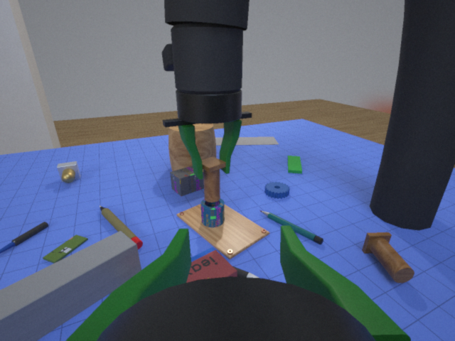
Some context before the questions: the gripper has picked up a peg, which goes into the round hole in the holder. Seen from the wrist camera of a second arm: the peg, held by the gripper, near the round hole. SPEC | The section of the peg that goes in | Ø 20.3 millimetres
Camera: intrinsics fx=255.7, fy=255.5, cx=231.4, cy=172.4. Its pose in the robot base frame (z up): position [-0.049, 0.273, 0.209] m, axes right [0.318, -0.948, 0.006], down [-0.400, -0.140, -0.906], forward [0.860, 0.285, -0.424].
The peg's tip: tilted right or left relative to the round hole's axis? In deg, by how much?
0°
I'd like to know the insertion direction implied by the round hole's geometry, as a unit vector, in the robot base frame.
[0.00, 0.00, -1.00]
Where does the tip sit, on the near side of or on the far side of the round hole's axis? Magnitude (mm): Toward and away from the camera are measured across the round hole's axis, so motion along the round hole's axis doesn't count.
Unclear from this view: somewhere between 5 mm to the near side and 6 mm to the far side. I'd look again from closer, or from another side.
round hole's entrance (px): x=212, y=202
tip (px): x=212, y=198
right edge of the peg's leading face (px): x=220, y=197
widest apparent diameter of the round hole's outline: 16 px
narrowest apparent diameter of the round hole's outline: 8 px
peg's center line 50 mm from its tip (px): x=211, y=162
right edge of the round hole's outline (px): x=220, y=202
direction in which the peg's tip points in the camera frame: [-0.01, 0.91, 0.42]
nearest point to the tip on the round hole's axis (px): x=212, y=198
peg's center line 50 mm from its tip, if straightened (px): x=211, y=162
